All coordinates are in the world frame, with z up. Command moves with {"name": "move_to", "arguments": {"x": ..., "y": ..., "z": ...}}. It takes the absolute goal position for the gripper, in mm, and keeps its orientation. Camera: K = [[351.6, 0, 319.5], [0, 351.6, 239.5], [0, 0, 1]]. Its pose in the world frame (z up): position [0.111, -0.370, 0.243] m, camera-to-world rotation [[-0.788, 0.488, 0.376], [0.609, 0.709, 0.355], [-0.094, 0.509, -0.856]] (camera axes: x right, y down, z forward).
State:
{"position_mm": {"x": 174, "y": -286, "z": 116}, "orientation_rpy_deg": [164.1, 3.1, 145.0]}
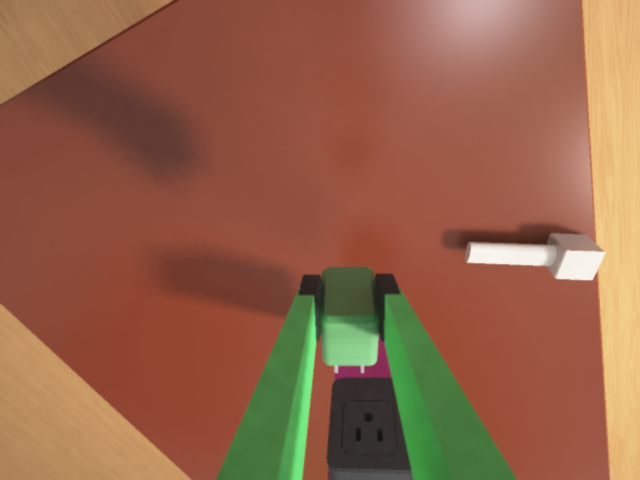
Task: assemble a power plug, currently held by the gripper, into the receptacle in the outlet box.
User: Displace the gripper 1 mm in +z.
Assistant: {"name": "move_to", "arguments": {"x": 174, "y": -286, "z": 117}}
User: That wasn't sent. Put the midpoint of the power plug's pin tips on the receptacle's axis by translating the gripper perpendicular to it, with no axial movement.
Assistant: {"name": "move_to", "arguments": {"x": 169, "y": -283, "z": 112}}
